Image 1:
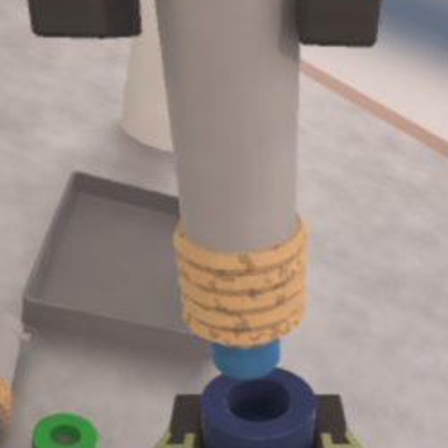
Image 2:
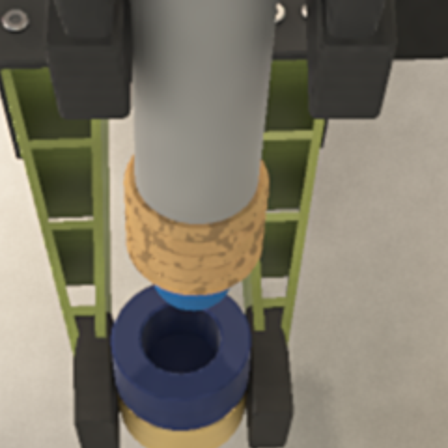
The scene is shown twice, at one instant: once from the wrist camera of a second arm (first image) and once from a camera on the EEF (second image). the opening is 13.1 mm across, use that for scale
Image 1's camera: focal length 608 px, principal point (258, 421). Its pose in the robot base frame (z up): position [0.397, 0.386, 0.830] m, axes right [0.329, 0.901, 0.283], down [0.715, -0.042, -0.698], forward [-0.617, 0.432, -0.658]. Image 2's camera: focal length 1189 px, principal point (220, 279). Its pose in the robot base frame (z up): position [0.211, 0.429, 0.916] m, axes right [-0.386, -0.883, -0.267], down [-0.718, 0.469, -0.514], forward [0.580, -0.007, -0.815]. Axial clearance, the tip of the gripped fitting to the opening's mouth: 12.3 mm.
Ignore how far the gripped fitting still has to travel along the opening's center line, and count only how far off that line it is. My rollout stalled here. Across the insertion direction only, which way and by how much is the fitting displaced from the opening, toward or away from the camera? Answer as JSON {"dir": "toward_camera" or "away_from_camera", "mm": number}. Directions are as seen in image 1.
{"dir": "toward_camera", "mm": 3.5}
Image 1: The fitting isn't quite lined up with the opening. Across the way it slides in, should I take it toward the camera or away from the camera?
away
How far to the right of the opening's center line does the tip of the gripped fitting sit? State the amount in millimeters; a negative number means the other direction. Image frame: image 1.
-2.1
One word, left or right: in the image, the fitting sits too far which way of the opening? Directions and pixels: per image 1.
left
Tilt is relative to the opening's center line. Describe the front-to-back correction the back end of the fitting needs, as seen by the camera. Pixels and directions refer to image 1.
Leaning away from the camera
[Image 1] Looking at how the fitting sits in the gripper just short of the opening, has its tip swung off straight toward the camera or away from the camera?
Its tip has swung 3° away from the camera.
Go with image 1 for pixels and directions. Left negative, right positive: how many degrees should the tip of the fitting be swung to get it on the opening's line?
-2°
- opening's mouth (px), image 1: (258, 398)
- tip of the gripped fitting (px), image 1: (246, 358)
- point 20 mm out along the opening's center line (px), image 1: (258, 310)
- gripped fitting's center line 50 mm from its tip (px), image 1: (229, 36)
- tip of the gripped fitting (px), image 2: (192, 279)
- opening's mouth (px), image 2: (181, 337)
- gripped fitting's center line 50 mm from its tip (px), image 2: (202, 47)
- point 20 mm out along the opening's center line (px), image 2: (179, 272)
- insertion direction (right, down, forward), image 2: [-0.02, 0.53, 0.85]
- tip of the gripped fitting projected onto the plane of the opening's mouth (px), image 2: (192, 318)
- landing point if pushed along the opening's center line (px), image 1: (247, 409)
